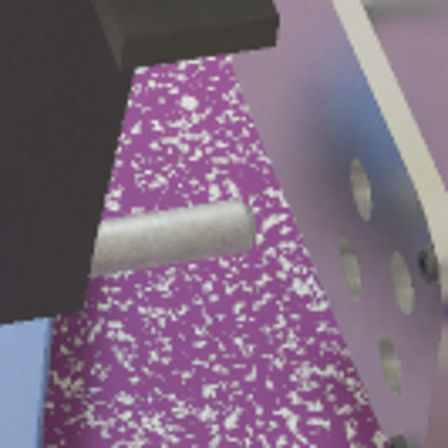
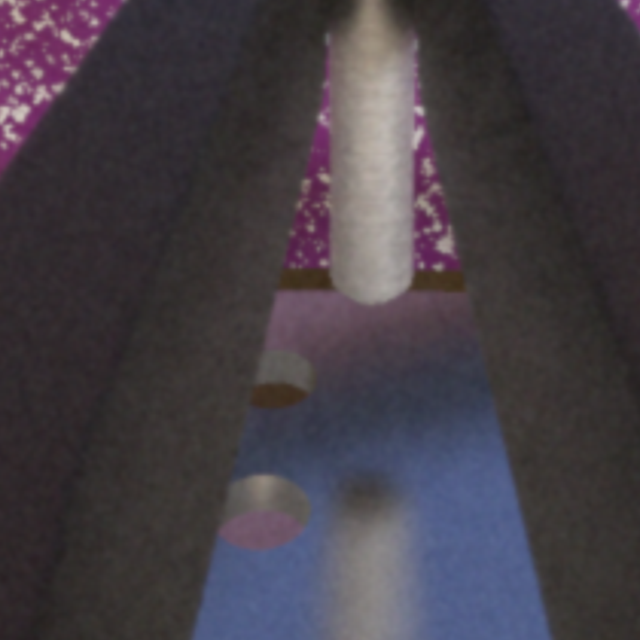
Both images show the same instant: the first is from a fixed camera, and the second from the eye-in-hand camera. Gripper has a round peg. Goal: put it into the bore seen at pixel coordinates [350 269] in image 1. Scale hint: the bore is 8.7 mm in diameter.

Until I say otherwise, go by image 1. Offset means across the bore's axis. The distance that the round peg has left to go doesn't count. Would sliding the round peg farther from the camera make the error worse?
Yes
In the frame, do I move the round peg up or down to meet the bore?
down
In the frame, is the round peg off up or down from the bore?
up
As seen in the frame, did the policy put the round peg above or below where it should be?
Above
